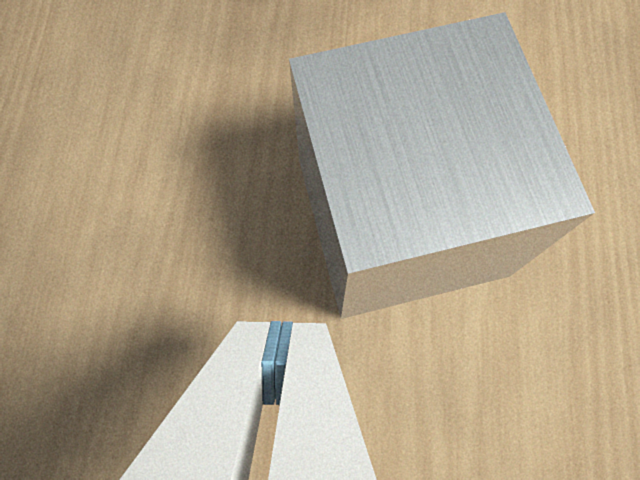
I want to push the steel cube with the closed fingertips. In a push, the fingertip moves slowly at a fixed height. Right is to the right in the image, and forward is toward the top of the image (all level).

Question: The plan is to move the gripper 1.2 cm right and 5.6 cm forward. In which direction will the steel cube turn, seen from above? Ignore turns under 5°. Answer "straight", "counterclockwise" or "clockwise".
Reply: clockwise

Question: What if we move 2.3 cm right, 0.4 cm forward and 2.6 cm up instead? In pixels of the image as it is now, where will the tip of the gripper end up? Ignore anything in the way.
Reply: [401, 298]

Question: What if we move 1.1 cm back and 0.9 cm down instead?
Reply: [284, 392]
